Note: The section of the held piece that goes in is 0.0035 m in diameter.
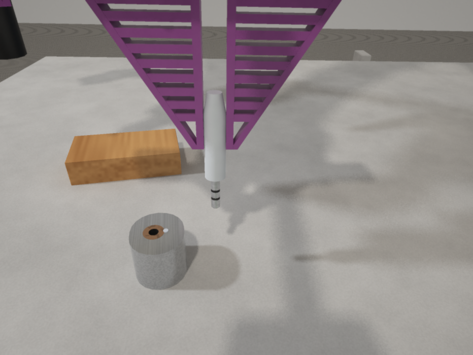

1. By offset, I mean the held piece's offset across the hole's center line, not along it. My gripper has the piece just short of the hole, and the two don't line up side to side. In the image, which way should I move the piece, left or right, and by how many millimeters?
Left, 25.2 mm
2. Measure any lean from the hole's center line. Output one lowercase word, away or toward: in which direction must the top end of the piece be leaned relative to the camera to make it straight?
toward
